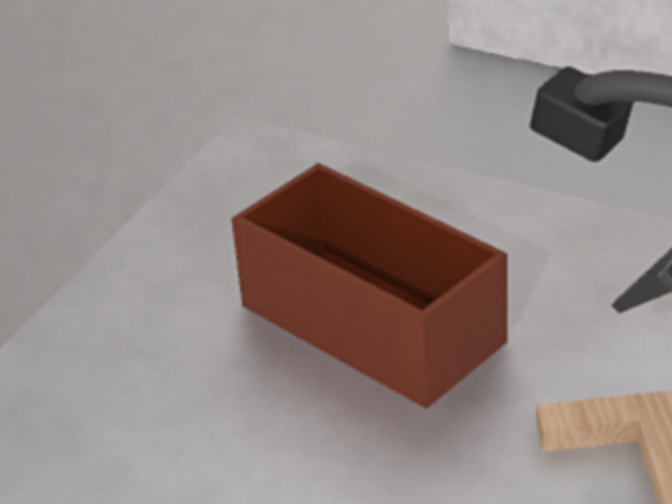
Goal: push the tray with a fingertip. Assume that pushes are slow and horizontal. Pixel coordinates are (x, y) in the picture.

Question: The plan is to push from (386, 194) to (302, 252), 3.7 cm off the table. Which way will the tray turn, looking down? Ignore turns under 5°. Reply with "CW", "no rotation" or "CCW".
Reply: CCW
